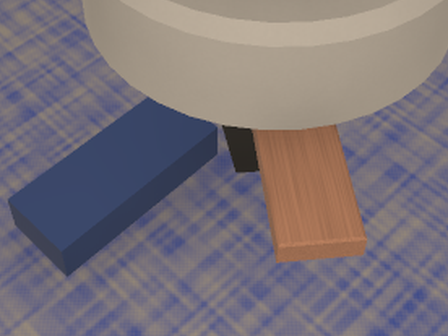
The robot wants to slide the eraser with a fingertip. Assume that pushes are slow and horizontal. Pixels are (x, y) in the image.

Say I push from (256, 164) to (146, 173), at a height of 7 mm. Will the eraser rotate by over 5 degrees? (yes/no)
yes
